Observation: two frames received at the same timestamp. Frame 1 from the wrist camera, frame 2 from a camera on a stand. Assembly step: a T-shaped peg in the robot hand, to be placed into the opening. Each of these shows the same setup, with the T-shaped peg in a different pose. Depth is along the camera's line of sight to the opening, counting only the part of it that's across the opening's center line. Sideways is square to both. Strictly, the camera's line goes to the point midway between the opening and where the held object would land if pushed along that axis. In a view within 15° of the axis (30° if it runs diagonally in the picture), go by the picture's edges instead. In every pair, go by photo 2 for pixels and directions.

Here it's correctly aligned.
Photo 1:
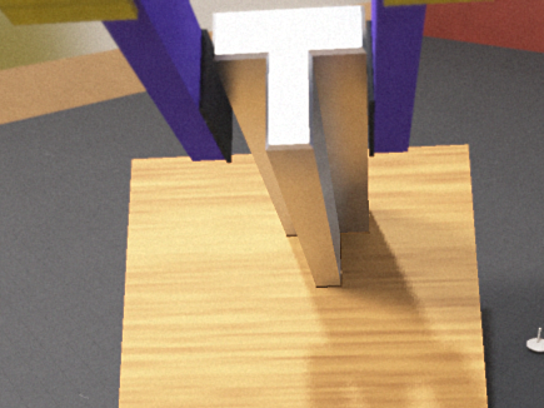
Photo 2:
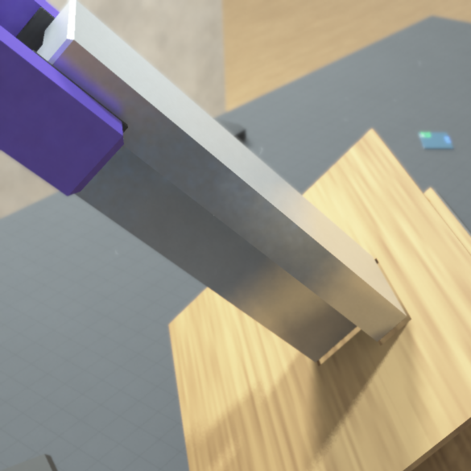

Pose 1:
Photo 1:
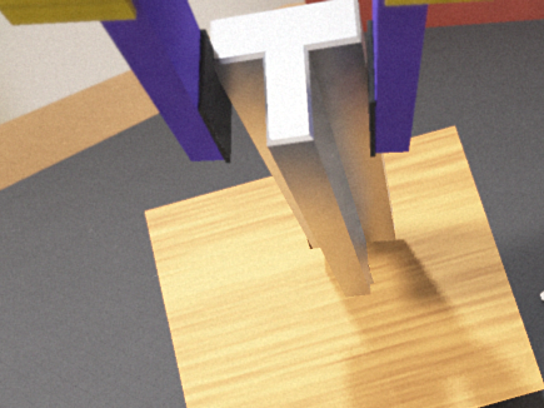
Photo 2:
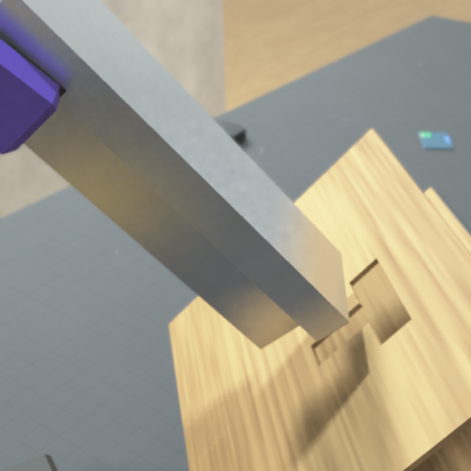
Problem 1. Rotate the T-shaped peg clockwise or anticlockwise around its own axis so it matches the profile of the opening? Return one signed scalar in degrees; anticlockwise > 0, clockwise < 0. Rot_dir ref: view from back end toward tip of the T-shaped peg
10.9
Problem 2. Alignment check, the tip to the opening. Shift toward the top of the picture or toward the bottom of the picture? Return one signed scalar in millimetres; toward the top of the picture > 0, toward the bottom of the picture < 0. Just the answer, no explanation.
6.4
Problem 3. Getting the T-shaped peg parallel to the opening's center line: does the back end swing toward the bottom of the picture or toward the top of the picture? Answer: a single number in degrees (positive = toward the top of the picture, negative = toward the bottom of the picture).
-5.7
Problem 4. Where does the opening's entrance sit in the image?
(353, 322)
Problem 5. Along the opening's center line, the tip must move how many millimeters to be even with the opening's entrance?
12.8 mm

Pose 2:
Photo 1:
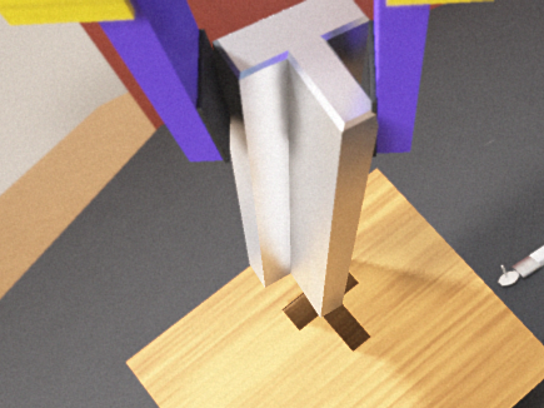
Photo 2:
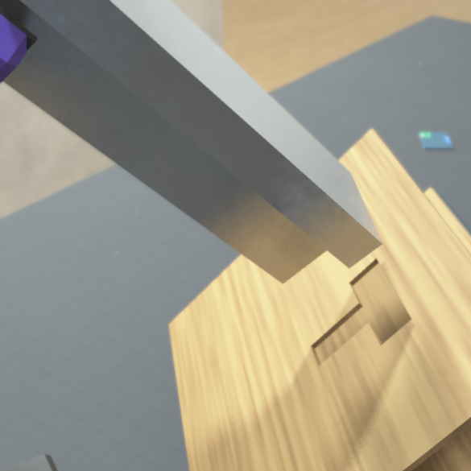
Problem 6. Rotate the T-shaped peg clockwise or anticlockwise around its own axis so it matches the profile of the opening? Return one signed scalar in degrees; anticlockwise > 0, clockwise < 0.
6.9
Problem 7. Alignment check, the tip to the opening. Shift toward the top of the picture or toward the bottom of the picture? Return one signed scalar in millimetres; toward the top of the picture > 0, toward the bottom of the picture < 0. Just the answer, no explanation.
-11.4
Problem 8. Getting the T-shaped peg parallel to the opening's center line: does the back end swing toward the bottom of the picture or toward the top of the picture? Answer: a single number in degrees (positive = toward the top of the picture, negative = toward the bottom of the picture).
0.6
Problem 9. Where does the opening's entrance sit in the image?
(353, 322)
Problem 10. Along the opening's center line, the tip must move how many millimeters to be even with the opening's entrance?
23.3 mm

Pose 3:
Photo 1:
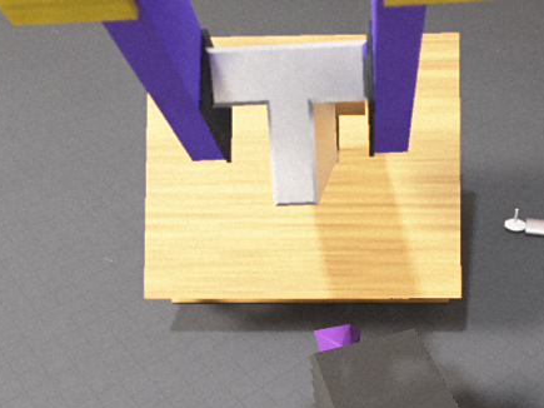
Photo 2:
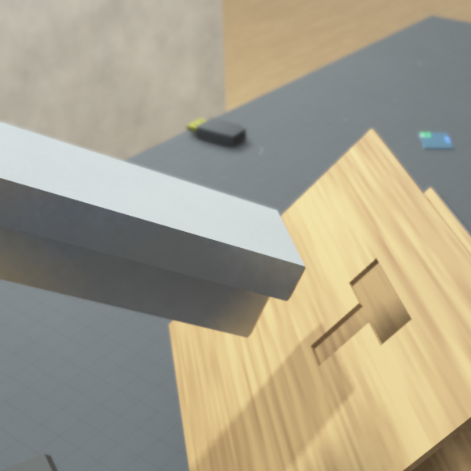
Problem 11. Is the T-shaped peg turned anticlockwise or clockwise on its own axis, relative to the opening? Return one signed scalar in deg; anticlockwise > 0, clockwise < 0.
1.9
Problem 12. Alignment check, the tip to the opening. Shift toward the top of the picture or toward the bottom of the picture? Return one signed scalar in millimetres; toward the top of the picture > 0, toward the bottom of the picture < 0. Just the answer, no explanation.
5.4
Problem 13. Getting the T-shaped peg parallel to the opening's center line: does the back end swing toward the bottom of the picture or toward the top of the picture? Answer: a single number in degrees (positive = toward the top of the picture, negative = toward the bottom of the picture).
19.8
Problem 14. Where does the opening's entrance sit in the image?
(353, 322)
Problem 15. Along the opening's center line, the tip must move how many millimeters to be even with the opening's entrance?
27.0 mm

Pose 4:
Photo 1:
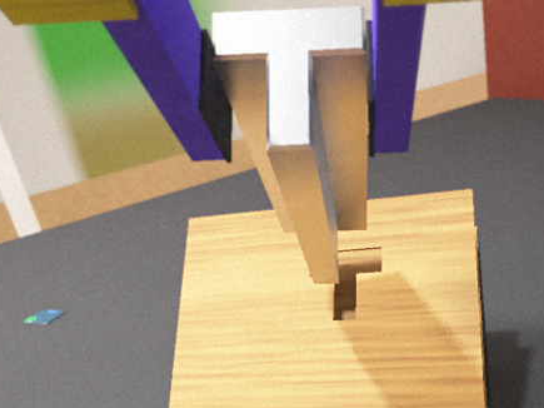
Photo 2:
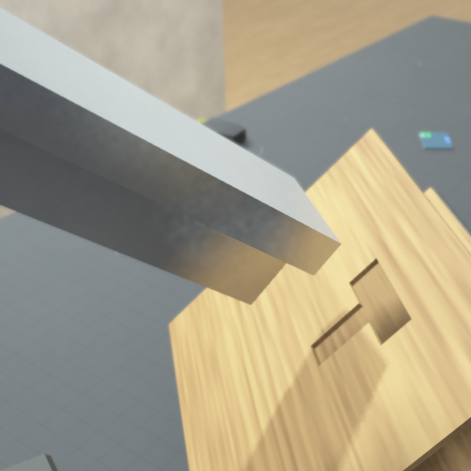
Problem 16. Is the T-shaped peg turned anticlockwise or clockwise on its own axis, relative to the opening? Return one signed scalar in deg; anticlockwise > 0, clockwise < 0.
1.4
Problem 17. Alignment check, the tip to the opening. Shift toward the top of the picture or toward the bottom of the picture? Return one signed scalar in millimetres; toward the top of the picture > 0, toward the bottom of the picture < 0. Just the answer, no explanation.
-2.6
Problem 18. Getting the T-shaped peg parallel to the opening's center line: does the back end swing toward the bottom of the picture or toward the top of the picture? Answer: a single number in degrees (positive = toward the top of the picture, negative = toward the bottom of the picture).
9.9
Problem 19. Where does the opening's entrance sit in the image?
(353, 322)
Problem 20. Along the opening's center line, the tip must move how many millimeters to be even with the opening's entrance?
31.5 mm
